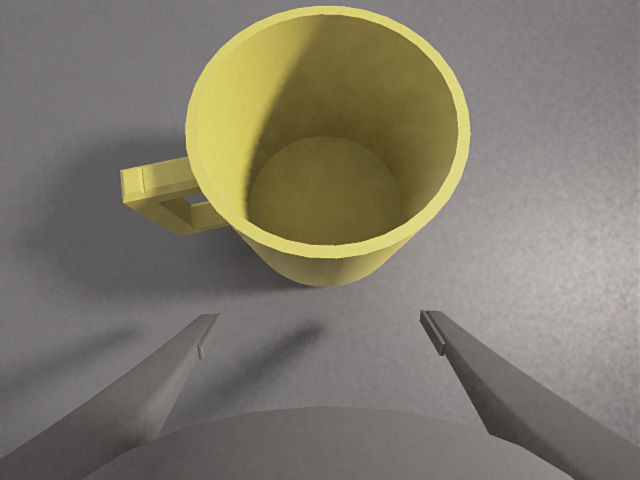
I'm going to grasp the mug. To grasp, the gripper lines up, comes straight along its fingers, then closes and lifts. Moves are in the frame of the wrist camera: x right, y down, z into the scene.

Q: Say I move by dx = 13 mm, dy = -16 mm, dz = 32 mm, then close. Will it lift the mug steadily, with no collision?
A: No

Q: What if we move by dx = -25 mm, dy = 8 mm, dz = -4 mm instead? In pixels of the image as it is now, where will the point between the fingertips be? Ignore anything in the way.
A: [253, 339]

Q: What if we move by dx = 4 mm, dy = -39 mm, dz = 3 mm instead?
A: [332, 217]

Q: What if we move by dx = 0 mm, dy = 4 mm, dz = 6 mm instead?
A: [322, 323]
